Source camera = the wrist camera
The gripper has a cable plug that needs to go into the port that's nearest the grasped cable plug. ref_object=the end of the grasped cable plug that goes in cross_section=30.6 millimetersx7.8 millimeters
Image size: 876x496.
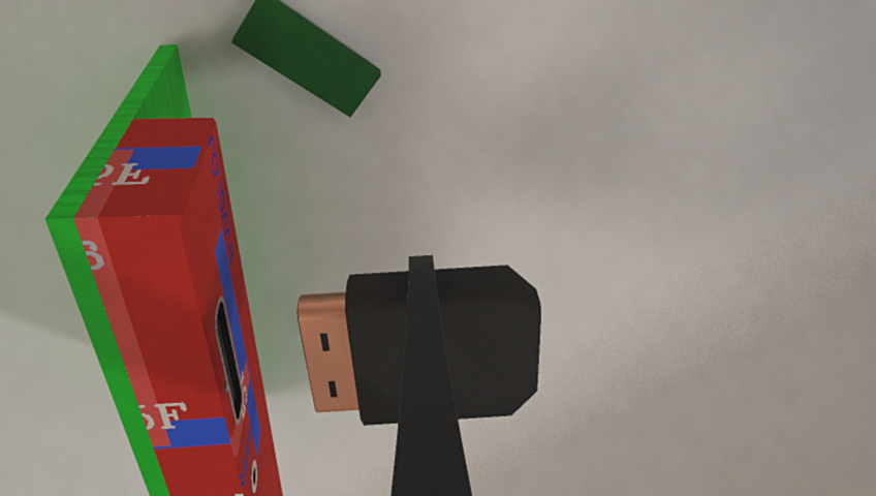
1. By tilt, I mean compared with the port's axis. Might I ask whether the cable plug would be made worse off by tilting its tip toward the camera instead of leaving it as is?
No
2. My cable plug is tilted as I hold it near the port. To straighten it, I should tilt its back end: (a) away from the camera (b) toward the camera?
a
